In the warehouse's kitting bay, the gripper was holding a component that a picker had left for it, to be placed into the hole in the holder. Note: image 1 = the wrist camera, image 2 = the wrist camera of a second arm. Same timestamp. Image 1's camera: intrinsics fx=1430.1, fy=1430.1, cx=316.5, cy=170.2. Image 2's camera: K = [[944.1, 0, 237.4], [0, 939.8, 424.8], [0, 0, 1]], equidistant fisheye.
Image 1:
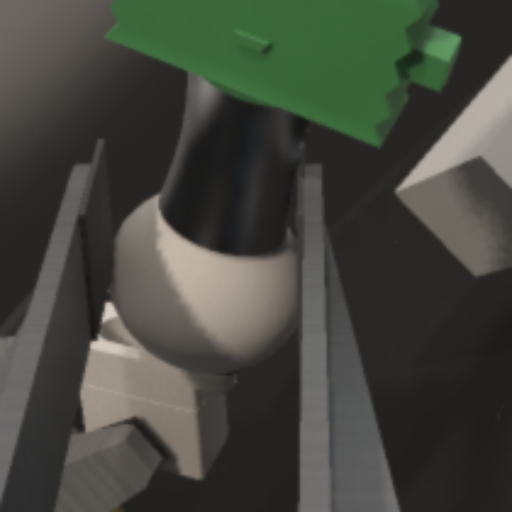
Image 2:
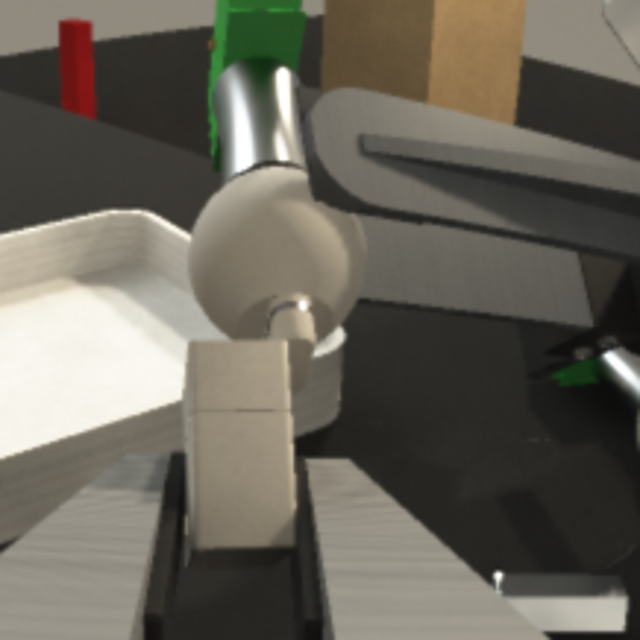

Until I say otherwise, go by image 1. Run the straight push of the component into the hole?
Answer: Not yet. Tilt the component's rear end 13° left and 6° farther from the camera, pivoting on its tip. Shift the component 5.5 mm left and 13.7 mm farther from the camera. Then guide it straight in.

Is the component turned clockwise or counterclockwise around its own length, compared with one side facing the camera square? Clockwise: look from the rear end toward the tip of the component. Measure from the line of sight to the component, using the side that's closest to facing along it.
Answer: clockwise

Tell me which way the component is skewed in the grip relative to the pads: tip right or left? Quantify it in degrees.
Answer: 13° left

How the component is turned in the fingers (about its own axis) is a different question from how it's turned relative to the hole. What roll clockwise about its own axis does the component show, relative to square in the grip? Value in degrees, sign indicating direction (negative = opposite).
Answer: +20
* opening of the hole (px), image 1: (146, 335)
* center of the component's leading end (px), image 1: (185, 370)
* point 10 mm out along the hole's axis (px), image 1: (141, 287)
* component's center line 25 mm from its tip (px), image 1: (214, 250)
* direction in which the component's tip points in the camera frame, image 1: [-0.22, 0.77, 0.60]
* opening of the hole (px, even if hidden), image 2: (230, 369)
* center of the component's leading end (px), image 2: (290, 368)
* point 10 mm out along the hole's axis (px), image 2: (228, 296)
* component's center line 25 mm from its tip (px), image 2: (273, 232)
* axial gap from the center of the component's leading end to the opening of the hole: 3.8 mm
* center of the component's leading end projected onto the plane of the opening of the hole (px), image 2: (291, 394)
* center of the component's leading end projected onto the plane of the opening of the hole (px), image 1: (187, 388)

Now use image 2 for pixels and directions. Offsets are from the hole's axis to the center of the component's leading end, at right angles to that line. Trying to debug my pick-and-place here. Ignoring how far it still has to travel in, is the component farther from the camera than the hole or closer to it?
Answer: Farther

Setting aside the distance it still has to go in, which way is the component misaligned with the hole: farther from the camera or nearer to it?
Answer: Farther
